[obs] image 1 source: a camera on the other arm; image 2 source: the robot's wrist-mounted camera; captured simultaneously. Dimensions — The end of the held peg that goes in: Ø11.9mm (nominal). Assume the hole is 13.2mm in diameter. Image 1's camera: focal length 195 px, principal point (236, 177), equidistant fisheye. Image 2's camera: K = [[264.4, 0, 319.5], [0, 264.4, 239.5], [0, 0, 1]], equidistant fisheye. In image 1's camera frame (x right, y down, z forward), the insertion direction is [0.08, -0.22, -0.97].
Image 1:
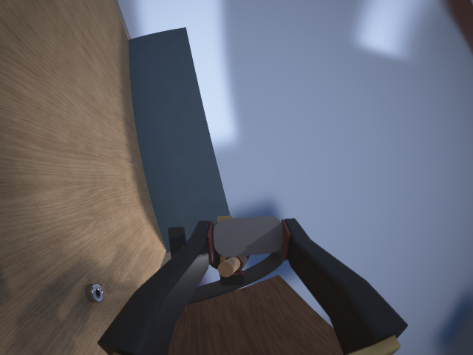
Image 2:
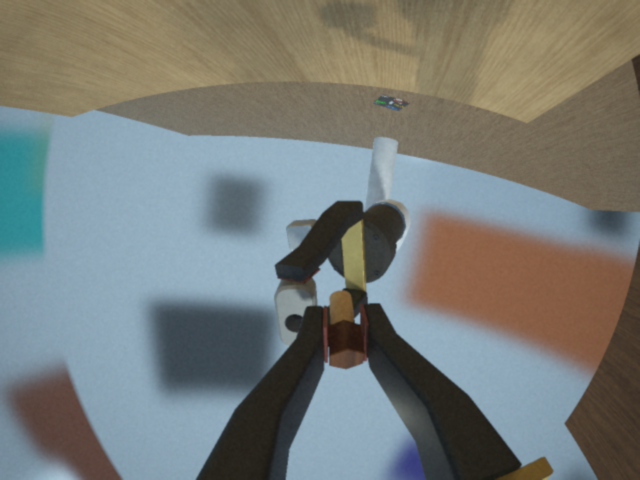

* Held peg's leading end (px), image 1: (225, 269)
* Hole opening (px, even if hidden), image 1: (248, 233)
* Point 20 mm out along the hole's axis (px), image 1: (245, 231)
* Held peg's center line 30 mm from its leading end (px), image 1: (235, 261)
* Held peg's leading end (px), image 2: (340, 298)
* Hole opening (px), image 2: (295, 323)
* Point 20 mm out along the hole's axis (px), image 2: (291, 343)
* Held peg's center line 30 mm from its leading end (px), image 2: (345, 343)
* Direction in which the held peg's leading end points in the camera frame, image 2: [-0.02, -0.54, 0.84]
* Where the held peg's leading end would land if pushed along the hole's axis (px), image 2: (339, 294)
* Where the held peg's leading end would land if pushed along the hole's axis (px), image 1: (225, 271)

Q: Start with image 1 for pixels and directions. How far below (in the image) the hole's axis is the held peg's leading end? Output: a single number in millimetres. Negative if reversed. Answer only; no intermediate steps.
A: 27.6

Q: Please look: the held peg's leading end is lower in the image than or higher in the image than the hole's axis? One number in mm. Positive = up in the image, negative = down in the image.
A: -27.6

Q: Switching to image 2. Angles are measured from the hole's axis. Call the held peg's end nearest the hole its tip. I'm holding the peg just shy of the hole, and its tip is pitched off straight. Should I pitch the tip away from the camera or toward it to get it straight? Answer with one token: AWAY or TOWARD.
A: AWAY

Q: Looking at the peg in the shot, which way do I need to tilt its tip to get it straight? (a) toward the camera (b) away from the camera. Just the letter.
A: b
